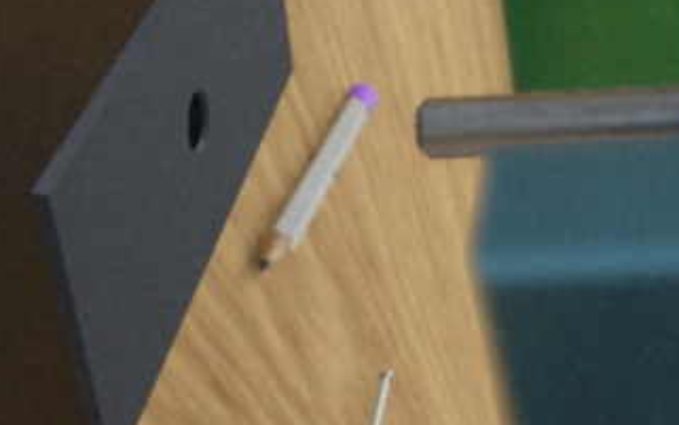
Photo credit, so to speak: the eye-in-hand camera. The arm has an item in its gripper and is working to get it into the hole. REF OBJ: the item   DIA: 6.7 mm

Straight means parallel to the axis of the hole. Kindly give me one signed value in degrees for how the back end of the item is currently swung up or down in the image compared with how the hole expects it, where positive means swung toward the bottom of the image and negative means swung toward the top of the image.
-5°
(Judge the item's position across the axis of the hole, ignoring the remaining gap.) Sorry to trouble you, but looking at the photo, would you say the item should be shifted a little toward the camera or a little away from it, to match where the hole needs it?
away
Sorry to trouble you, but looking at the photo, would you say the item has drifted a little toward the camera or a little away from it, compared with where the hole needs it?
toward
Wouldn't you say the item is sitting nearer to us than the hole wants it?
Yes
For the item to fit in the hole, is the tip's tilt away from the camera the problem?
Yes
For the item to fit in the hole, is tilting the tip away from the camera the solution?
No
